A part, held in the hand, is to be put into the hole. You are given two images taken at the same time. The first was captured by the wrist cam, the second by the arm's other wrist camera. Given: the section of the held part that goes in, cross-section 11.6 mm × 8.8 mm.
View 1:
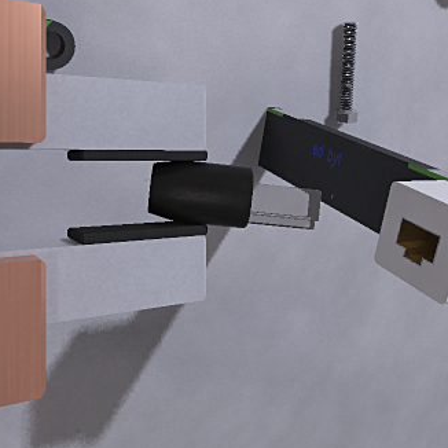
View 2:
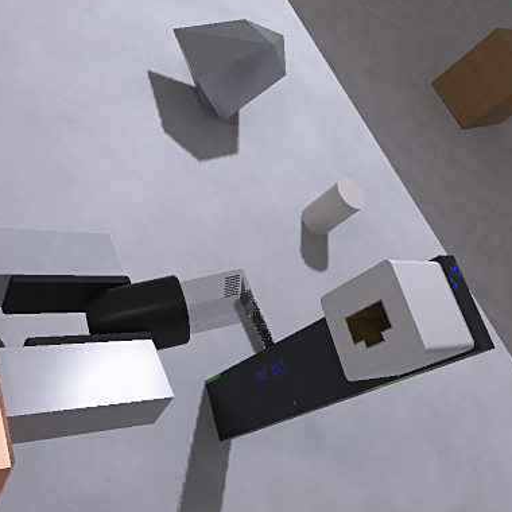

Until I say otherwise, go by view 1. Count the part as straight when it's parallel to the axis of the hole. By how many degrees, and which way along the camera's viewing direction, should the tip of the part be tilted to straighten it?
25° away from the camera

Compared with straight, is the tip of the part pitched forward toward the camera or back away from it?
The tip is pitched forward toward the camera.

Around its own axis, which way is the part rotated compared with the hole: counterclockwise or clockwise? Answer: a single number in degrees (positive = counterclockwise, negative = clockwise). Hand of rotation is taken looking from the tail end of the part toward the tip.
17
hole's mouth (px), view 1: (417, 240)
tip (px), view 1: (314, 204)
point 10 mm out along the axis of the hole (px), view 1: (388, 243)
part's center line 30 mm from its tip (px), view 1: (180, 190)
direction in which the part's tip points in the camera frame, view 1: [0.99, 0.11, 0.07]
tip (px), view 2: (245, 295)
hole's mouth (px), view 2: (367, 322)
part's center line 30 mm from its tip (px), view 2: (117, 323)
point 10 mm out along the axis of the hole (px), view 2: (339, 324)
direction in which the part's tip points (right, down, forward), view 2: [0.97, -0.21, 0.11]
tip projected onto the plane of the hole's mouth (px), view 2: (343, 293)
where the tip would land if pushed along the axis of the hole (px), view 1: (414, 199)

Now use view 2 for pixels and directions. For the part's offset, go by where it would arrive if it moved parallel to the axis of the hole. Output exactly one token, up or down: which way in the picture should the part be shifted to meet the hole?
down

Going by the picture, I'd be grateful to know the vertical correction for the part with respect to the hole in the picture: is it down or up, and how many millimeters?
Down, 7.5 mm

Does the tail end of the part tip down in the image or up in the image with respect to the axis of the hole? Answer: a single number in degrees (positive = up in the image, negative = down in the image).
-11

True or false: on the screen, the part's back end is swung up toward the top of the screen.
False
